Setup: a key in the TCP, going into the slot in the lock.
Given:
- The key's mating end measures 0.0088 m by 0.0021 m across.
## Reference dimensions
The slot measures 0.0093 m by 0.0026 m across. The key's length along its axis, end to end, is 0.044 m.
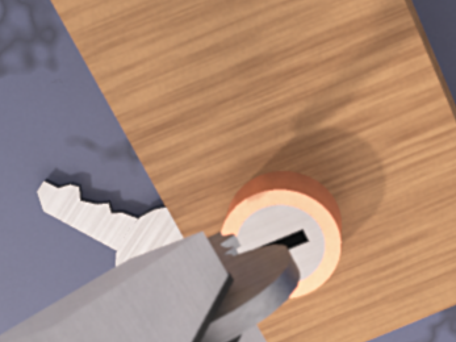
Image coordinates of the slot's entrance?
(280, 245)
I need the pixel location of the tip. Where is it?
(216, 240)
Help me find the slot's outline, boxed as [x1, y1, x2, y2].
[252, 228, 309, 262]
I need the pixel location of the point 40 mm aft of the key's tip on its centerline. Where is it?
(206, 328)
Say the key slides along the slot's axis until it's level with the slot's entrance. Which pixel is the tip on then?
(221, 225)
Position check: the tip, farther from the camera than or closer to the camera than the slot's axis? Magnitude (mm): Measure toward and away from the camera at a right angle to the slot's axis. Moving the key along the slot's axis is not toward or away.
Closer, 1 mm
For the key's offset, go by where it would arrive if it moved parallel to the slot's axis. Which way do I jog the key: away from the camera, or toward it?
away
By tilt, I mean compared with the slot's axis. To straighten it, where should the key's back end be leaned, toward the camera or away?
It should be leaned away from the camera.
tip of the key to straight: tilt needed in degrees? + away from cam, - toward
-8°
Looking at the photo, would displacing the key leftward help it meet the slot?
No
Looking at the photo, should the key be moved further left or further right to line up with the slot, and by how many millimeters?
Further right, 10 mm
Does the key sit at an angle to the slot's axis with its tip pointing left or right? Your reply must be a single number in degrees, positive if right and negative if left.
-4
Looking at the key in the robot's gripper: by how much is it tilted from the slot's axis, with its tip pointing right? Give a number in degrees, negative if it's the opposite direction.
-4
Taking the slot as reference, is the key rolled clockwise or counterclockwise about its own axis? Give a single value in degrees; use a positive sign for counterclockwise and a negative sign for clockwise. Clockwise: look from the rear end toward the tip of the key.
+1
